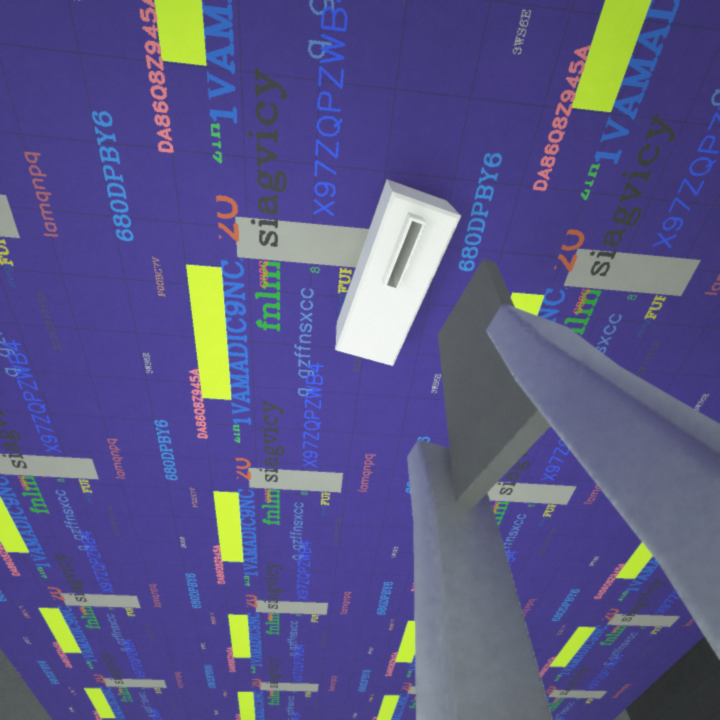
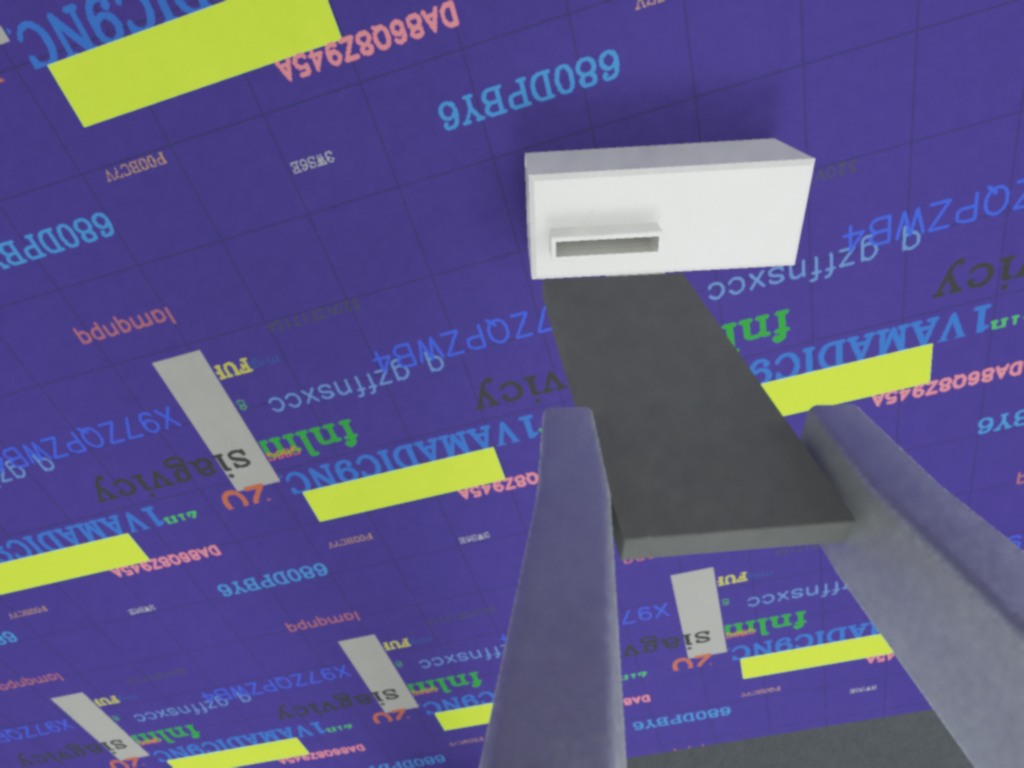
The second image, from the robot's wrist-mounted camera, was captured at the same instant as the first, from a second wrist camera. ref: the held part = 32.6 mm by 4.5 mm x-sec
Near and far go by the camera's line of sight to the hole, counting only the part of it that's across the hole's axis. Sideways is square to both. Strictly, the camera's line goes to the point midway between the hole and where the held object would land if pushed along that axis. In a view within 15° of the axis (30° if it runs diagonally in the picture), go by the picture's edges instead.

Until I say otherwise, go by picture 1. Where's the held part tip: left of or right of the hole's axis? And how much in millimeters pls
Right, 15 mm
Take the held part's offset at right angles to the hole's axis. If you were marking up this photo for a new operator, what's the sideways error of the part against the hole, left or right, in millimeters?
Right, 15 mm
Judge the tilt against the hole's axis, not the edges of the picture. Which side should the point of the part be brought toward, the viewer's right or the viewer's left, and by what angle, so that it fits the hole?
The viewer's left, 8°
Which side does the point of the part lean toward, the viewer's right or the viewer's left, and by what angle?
The viewer's right, 8°
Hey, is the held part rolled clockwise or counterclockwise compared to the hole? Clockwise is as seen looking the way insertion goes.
Clockwise
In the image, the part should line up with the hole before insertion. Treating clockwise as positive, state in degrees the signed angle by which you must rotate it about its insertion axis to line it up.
-3°
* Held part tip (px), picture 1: (464, 300)
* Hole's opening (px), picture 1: (403, 256)
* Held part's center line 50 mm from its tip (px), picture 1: (485, 389)
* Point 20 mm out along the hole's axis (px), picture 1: (409, 270)
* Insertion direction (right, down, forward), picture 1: [-0.01, -0.53, 0.85]
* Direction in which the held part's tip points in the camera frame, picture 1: [0.11, -0.56, 0.82]
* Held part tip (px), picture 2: (612, 284)
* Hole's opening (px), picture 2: (607, 246)
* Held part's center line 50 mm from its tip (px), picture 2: (681, 425)
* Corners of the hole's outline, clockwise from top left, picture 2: (555, 241), (659, 235), (658, 251), (555, 257)
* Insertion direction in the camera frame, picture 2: [-0.01, -0.52, 0.85]
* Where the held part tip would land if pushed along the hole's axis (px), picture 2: (582, 209)
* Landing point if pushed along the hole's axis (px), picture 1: (434, 248)
